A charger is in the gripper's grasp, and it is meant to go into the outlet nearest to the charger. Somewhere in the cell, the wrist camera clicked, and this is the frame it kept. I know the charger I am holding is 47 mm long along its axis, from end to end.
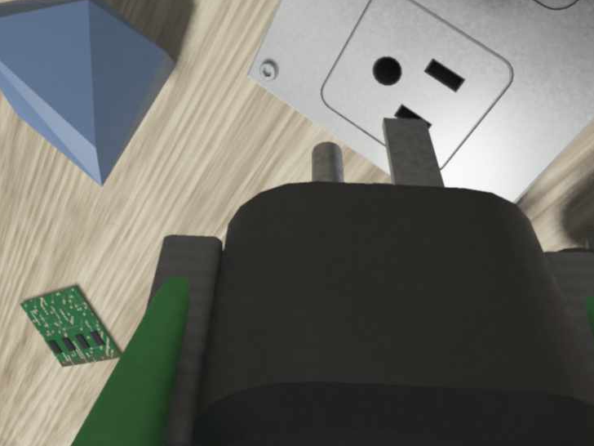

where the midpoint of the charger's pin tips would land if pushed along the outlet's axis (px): (425, 78)

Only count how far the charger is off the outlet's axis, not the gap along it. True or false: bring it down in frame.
True

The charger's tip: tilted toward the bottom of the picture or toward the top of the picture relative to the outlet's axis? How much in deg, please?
12.5° up

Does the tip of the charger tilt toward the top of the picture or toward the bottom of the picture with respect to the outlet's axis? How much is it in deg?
12.5° up

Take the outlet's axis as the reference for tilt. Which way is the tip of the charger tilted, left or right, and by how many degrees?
Left, 22.9 degrees

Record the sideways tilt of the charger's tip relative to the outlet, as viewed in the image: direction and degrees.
Left, 22.9°
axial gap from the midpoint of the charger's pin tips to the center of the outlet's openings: 42.2 mm
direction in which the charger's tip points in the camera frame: [0.03, -0.62, 0.78]

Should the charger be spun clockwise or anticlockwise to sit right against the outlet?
clockwise

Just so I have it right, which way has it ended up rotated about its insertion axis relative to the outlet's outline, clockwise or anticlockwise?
Anticlockwise
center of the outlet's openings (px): (408, 85)
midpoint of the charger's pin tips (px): (364, 153)
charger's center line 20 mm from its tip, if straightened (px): (314, 214)
